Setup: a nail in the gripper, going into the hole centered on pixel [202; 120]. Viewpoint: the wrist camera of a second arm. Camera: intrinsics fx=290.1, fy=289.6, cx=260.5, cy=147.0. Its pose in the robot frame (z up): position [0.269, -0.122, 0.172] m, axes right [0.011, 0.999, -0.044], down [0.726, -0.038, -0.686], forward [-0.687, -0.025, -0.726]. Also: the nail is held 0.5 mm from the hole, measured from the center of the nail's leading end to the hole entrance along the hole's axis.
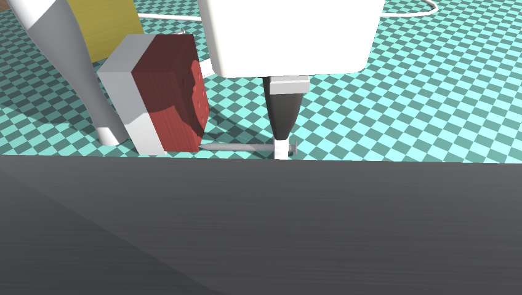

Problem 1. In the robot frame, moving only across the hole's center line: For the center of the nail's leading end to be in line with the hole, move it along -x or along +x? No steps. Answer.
-x
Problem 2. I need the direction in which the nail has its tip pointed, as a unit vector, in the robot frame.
[-0.07, -1.00, 0.01]
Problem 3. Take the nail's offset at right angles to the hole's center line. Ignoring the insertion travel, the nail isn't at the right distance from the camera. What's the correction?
Move it farther from the camera.
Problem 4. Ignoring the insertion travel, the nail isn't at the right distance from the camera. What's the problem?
It's too close to the camera.
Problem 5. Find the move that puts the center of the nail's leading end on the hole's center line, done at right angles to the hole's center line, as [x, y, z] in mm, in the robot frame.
[-23.6, 1.8, 6.1]
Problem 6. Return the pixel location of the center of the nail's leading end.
(198, 146)
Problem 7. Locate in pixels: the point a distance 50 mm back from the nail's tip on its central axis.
(261, 147)
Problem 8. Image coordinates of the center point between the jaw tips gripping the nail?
(280, 152)
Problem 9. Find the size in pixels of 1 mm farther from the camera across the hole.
0.3
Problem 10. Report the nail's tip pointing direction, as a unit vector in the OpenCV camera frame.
[-1.00, -0.02, 0.07]
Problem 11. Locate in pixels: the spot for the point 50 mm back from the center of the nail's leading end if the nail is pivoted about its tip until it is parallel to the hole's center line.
(261, 147)
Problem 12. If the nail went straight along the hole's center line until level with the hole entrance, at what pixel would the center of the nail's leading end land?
(197, 146)
